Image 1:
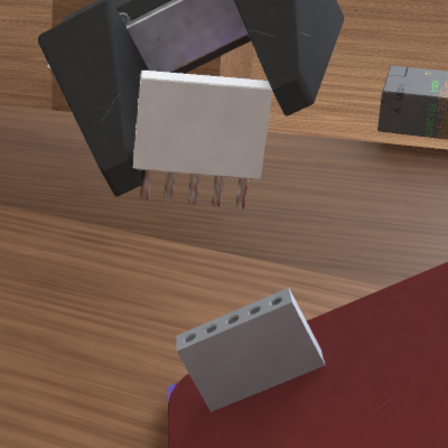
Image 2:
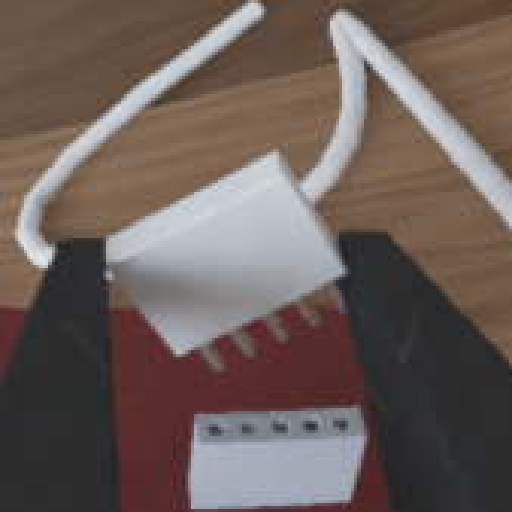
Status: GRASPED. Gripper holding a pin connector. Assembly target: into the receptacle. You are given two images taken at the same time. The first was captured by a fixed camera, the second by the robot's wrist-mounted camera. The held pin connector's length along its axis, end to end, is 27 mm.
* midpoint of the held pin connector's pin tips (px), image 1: (192, 202)
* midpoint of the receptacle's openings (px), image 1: (232, 319)
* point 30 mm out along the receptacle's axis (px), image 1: (169, 203)
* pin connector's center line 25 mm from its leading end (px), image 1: (204, 89)
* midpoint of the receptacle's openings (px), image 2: (280, 425)
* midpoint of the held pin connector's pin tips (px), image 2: (283, 335)
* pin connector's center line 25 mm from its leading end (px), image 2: (198, 220)
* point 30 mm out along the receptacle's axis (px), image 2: (302, 285)
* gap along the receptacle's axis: 25.6 mm
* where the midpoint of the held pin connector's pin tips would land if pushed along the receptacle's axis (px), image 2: (265, 454)
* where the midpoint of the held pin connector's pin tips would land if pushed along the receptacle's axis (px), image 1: (244, 300)
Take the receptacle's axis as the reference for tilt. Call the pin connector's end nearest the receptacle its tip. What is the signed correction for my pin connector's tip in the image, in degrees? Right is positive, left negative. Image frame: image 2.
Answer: -31°
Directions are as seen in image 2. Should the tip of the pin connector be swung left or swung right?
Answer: It should be swung left.
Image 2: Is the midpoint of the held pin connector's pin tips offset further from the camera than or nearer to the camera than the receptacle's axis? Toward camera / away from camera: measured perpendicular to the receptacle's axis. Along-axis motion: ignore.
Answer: nearer
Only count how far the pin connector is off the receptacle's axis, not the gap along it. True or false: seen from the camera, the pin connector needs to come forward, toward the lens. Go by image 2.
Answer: False
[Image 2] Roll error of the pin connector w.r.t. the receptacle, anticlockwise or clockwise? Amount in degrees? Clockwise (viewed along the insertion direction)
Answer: anticlockwise, 1 deg
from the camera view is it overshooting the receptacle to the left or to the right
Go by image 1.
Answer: to the right
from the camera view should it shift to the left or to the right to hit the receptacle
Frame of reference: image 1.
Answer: to the left
